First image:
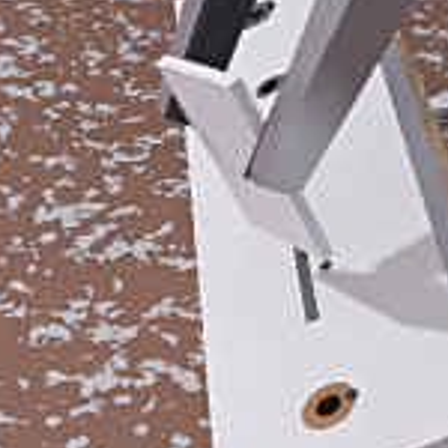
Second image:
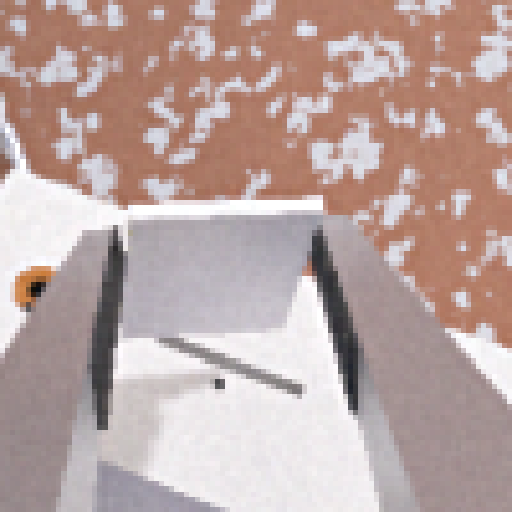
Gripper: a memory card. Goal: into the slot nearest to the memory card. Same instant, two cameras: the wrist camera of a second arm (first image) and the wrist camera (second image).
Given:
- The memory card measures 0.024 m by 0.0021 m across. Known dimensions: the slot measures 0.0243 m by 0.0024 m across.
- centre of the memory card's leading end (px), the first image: (290, 239)
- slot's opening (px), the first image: (304, 276)
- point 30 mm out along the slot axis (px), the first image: (216, 142)
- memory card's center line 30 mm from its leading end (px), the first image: (202, 80)
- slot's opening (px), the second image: (229, 363)
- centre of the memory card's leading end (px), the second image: (200, 329)
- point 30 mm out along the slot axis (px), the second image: (244, 250)
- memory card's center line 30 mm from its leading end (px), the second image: (225, 216)
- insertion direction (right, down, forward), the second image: [-0.12, 0.61, 0.78]
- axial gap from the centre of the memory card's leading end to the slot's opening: 10.8 mm
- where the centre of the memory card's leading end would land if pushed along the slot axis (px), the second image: (197, 366)
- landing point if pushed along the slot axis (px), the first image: (320, 285)

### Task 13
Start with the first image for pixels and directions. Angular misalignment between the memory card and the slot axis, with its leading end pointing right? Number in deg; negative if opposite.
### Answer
-3

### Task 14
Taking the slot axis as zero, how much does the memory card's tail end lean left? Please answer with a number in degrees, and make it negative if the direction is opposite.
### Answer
-3

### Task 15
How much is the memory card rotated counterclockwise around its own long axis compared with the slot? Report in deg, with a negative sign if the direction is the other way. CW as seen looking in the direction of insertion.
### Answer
30

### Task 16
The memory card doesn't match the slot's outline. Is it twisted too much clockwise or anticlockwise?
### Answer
anticlockwise

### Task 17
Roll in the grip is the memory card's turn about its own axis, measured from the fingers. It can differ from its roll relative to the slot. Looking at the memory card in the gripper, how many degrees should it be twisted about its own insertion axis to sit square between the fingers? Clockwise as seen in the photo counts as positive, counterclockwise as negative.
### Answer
4°

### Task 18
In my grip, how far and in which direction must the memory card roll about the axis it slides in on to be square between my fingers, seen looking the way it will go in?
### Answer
4° clockwise

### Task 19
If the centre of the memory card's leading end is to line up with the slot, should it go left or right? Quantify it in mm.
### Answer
left, 1.4 mm

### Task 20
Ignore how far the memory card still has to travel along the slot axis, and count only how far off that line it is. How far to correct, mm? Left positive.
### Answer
1.4 mm

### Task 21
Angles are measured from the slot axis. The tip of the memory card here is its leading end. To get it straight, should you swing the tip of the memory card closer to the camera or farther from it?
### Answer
farther

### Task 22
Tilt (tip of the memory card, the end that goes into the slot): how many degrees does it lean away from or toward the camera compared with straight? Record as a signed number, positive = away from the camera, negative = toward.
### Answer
-4°

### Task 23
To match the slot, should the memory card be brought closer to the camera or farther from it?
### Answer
Farther

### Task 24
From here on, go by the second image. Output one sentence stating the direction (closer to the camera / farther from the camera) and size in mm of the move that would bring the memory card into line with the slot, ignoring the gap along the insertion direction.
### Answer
Move it 1.1 mm farther from the camera.

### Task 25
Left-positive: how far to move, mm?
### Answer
-4.8 mm
